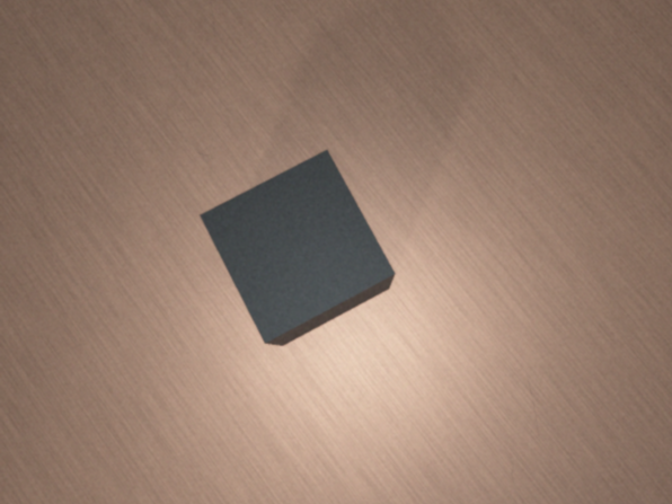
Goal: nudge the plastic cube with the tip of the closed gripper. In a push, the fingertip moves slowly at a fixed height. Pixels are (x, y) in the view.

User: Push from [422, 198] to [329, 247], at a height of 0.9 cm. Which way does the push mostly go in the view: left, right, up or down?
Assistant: left

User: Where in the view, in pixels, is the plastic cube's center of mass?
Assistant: [303, 255]

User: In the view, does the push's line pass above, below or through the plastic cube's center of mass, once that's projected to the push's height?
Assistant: Through it

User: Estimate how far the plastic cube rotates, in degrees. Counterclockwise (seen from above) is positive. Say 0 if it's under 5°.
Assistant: 0
